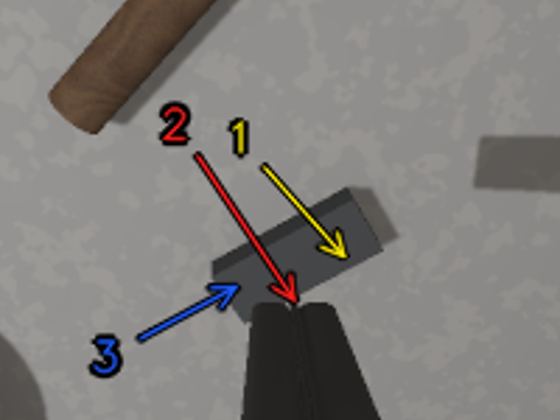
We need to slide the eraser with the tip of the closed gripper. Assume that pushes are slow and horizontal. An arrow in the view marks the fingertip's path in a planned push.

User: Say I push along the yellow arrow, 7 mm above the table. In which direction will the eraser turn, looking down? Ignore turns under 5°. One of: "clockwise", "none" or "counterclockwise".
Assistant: clockwise
